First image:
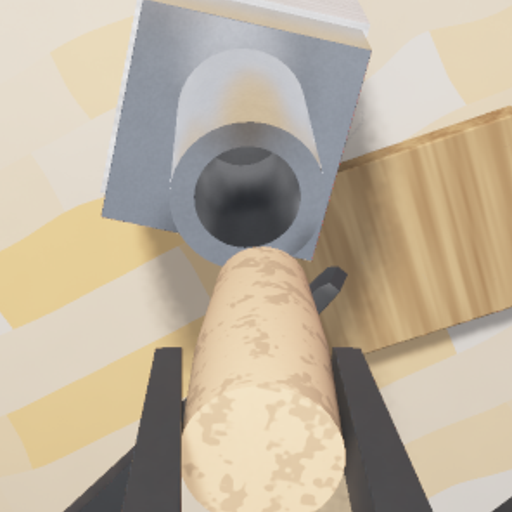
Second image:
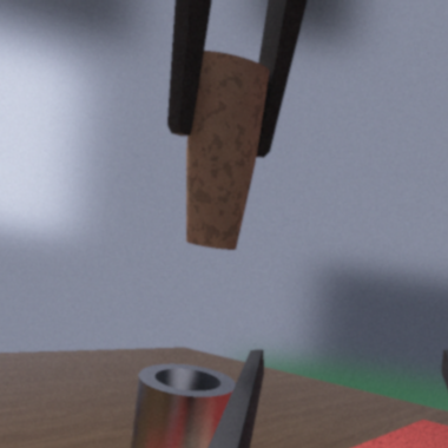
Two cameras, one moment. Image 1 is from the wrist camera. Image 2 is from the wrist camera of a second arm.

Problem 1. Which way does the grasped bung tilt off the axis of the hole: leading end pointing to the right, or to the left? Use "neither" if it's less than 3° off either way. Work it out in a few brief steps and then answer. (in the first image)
Leading end at (261, 289)
30 mm back along its center line: (261, 391)
If it were straight, that would be at (270, 390)
The difference has a component of 8.6 px to the left
At about 8.06 px/mm, that's 8.6 / 8.06 = 1.1 mm
Its back end leans asin(1.1 / 30) = 2° that way, so its leading end points to the right
So: neither
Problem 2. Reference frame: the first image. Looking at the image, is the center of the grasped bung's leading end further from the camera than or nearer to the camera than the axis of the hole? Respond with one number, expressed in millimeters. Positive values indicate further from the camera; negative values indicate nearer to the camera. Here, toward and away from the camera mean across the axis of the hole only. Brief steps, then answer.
The first image: leading end at (261, 289), hole at (247, 198)
The second image: leading end at (211, 245), hole at (188, 379)
Let g be the gap along the axis, d the offset away from the first image's camera, and s the offset to the right in the first image
s ≈ 1.2 mm
In the first image it looks 13.3 mm out along the axis: 0.35 g + 0.94 d - 0.01 s = 13.3
In the second image it looks 37.0 mm out along the axis: 0.95 g - 0.28 d + 0.16 s = 37.0
Solving: g = 38.7 mm, d = -0.2 mm
So: -0.2
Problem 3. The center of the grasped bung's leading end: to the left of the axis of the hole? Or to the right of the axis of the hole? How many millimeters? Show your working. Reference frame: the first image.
Leading end at (261, 289), hole at (247, 198)
Gap along the axis ≈ 38.9 mm
Pushed straight in, it lands at (254, 196)
Its miss has a component of 7.0 px to the right
Scale that way ≈ 5.72 px/mm
Offset = 7.0 / 5.72 = 1.2 mm
So: right, 1.2 mm
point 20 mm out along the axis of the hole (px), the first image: (250, 241)
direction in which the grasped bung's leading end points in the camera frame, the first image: [0.05, -0.47, 0.88]
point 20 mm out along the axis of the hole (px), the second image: (198, 312)
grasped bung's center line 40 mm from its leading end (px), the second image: (229, 86)
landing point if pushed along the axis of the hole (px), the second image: (192, 378)
